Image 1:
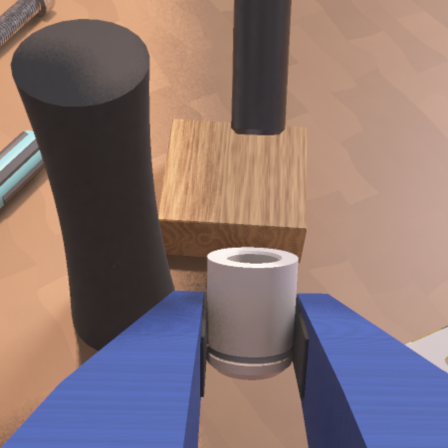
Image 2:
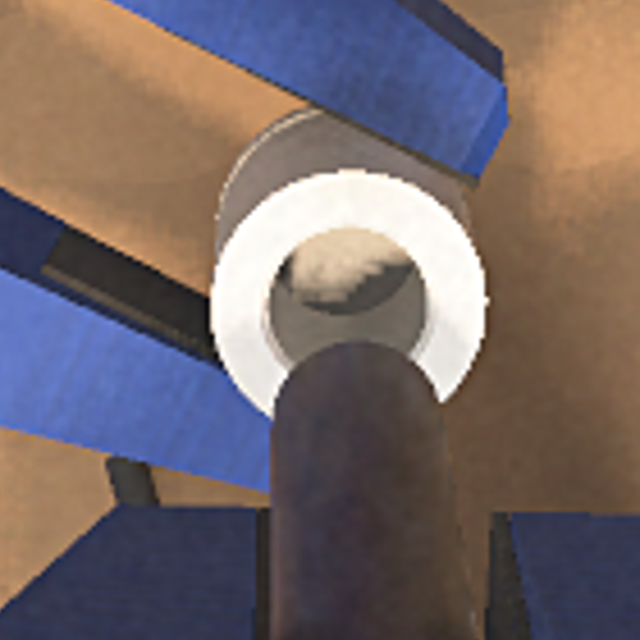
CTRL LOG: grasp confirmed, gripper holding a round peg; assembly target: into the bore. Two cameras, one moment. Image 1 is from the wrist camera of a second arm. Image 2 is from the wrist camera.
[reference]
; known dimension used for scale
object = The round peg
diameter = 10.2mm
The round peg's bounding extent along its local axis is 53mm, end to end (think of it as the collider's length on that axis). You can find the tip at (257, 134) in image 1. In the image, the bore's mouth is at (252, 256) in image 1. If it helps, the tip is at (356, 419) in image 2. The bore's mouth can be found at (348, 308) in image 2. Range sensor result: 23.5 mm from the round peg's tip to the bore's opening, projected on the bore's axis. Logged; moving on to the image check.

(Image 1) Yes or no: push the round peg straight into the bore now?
Yes. It's lined up and straight, so guide it straight in.

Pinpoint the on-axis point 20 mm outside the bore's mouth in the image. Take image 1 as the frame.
(256, 153)

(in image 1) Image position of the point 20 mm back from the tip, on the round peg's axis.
(262, 15)

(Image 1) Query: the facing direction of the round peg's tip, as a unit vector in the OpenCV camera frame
[-0.02, 0.93, 0.37]

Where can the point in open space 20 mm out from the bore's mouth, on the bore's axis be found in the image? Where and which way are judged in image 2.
(355, 398)

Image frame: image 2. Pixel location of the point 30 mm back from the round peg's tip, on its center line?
(369, 601)

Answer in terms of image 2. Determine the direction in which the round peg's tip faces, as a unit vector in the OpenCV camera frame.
[0.03, -0.43, 0.90]

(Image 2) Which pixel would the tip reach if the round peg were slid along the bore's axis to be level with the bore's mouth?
(348, 310)

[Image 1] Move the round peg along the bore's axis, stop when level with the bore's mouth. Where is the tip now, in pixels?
(253, 256)
